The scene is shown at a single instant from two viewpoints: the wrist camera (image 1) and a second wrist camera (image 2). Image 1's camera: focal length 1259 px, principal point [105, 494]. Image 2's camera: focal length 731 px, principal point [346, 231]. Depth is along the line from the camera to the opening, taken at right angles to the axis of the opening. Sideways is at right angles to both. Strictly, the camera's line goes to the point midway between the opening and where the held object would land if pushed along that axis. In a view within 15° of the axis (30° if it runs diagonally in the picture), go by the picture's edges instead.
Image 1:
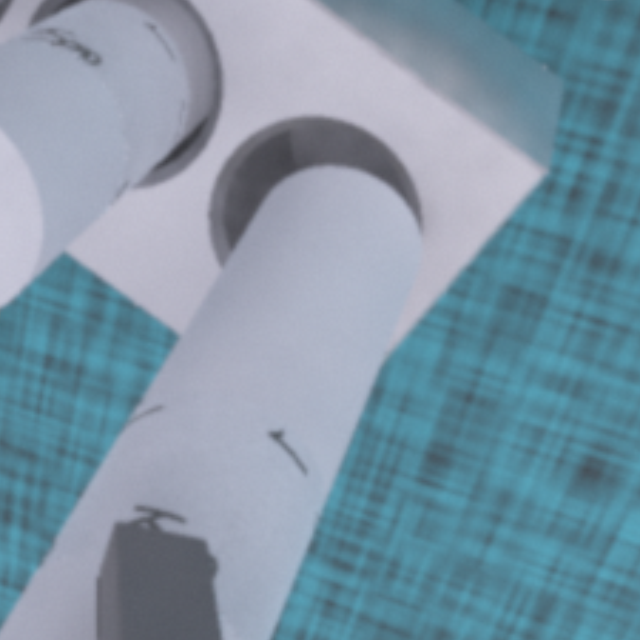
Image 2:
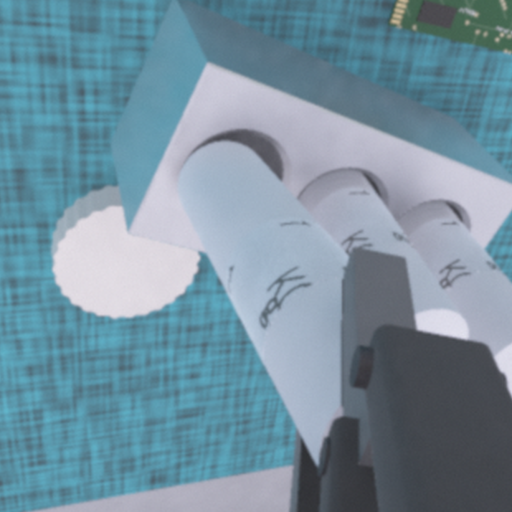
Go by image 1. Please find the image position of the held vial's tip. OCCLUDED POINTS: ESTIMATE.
[338, 241]
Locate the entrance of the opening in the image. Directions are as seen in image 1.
[312, 225]
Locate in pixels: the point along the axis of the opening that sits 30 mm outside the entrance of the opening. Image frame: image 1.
[268, 295]
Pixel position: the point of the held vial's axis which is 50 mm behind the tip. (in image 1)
[239, 436]
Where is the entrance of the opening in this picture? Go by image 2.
[236, 180]
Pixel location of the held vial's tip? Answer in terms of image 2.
[222, 183]
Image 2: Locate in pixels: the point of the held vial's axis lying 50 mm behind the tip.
[272, 256]
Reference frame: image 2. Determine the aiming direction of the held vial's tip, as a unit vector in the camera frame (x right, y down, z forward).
[-0.38, -0.39, 0.84]
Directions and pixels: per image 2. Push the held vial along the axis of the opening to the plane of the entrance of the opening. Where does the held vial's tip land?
[220, 179]
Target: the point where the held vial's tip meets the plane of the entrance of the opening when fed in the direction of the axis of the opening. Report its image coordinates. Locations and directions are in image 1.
[341, 236]
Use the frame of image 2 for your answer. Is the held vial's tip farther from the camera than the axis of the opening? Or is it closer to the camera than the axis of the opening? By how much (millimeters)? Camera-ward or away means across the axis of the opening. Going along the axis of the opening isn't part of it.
Closer, 2 mm
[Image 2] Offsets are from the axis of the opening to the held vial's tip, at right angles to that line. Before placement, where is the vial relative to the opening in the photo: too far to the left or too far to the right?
It's too far to the left.
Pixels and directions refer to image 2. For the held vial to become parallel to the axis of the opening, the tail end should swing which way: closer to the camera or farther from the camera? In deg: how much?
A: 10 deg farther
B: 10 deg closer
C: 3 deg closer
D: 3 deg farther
A
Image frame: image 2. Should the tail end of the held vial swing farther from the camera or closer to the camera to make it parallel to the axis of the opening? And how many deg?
Farther, 10 deg
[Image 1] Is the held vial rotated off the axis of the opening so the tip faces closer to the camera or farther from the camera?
Closer
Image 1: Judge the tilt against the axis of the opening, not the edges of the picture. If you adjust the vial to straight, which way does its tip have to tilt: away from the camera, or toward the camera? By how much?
Away from the camera, 11 degrees
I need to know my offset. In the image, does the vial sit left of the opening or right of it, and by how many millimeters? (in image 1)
Right of it, 5 mm
